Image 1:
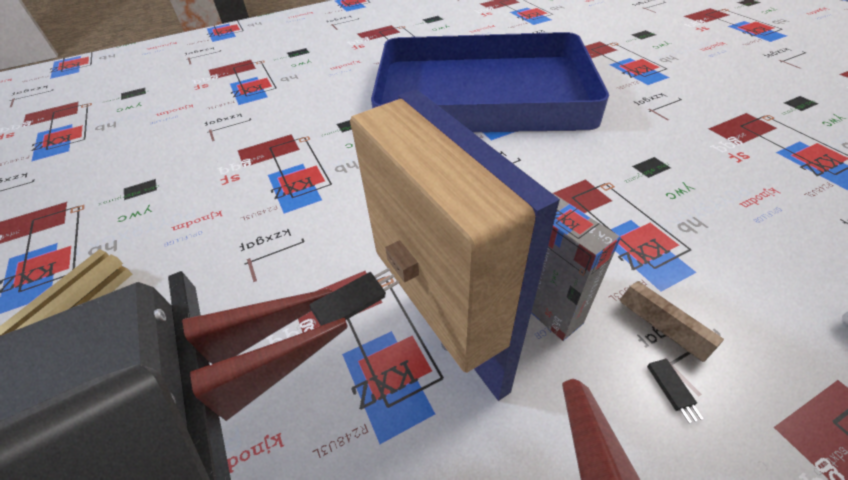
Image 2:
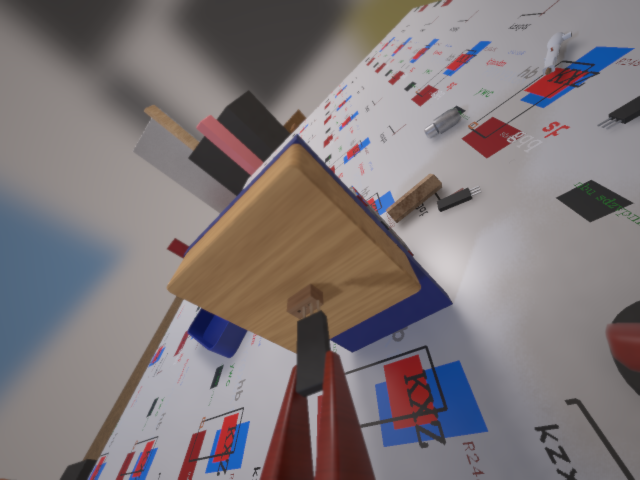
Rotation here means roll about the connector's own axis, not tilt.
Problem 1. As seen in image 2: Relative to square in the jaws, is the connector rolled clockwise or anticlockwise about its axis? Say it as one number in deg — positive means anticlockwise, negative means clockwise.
-12
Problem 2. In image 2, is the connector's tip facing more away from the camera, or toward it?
Away
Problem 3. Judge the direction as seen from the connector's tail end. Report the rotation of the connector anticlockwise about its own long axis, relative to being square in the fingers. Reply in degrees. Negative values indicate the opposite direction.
-12
